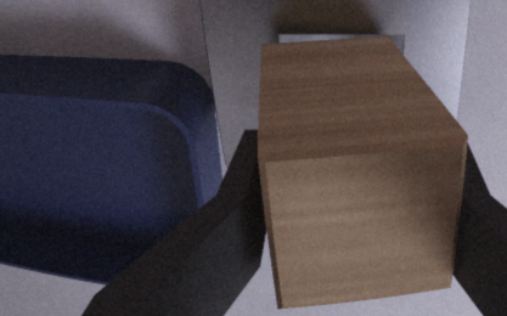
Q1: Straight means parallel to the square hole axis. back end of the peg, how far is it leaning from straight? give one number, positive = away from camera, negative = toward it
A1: -10.0°

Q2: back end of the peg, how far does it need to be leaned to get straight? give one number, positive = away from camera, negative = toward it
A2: +10.0°

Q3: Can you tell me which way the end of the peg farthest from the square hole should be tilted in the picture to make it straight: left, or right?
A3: Left

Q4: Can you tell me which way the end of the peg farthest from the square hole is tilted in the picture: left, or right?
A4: Right

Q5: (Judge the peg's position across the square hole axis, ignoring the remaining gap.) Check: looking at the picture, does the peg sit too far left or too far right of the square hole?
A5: Too far left

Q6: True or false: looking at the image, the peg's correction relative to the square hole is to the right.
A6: True

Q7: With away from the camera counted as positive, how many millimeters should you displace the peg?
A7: 0.8 mm
